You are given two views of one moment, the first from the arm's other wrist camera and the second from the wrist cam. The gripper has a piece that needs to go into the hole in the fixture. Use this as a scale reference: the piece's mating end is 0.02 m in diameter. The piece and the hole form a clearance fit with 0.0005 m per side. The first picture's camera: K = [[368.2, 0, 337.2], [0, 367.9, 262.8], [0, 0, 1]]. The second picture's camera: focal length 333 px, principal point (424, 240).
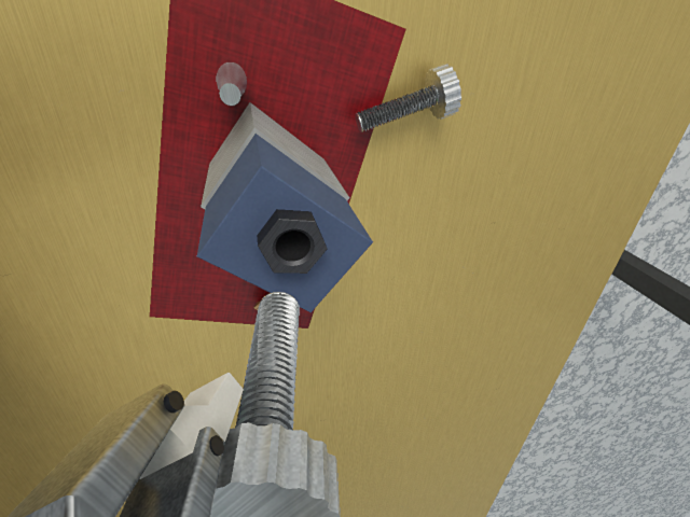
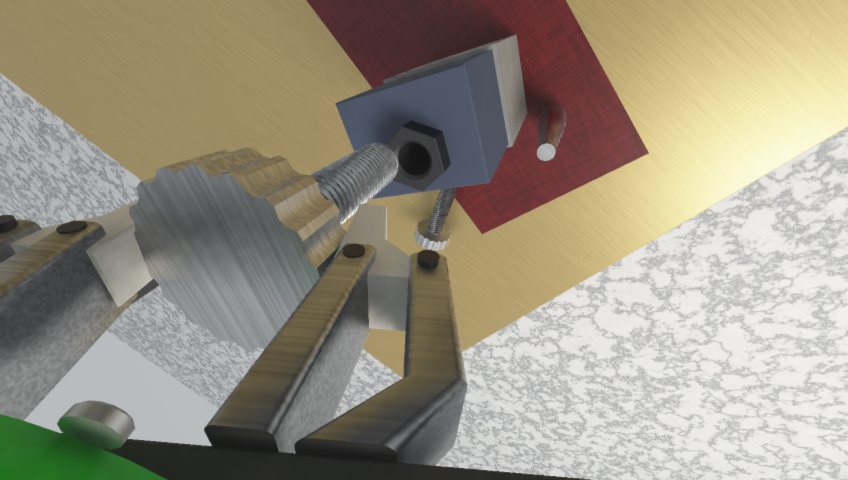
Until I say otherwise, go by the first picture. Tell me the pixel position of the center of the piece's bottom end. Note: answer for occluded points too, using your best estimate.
(279, 307)
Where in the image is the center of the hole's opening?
(293, 247)
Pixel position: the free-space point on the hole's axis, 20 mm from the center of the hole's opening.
(298, 265)
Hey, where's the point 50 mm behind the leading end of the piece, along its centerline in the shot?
(269, 388)
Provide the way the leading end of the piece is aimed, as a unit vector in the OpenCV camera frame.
[-0.06, -0.52, 0.85]
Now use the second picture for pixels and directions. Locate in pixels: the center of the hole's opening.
(412, 160)
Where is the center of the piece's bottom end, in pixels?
(379, 163)
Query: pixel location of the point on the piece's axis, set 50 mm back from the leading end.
(327, 199)
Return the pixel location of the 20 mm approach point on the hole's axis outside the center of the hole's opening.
(399, 173)
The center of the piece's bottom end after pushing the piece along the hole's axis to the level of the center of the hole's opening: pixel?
(413, 136)
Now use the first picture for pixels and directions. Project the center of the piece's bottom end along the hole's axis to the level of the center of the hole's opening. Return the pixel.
(272, 261)
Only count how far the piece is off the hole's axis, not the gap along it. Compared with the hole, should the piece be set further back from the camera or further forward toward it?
Further forward
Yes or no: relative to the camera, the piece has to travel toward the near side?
Yes
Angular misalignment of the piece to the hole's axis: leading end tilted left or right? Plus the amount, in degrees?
right, 9 degrees
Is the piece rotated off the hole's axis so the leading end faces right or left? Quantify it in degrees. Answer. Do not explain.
right, 9 degrees
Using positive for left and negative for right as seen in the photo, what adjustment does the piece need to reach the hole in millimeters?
-13.8 mm
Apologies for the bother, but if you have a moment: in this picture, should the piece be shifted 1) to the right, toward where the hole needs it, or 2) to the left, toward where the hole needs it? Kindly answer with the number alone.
1
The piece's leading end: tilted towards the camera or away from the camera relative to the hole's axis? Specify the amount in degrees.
away, 2 degrees
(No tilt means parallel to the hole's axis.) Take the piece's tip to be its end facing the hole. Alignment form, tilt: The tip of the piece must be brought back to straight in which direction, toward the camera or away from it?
The tip must be brought back 2° toward the camera.
